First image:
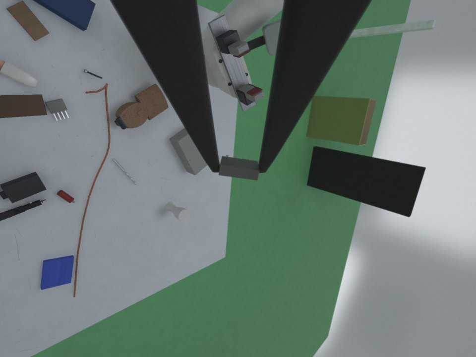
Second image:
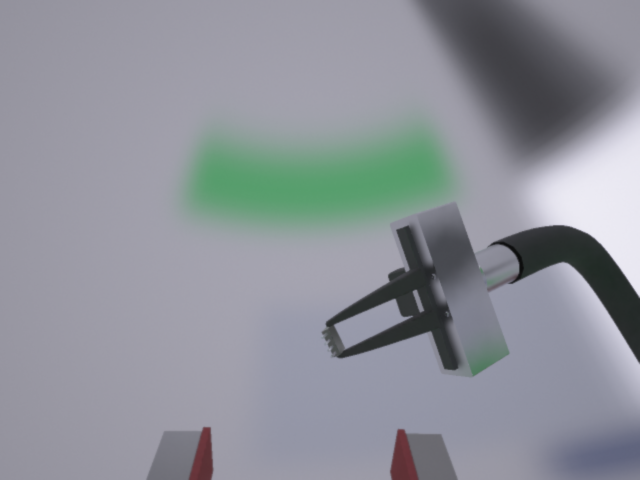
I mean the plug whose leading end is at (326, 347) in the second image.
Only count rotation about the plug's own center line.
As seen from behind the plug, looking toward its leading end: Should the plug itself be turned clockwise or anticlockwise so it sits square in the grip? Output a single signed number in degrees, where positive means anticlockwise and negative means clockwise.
7.9

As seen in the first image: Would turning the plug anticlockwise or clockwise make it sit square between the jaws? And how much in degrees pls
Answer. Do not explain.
anticlockwise, 7.9 deg

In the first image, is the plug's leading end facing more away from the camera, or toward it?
away

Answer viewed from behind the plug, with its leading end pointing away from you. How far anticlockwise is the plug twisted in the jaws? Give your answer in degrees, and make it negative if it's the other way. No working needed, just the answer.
-7.9
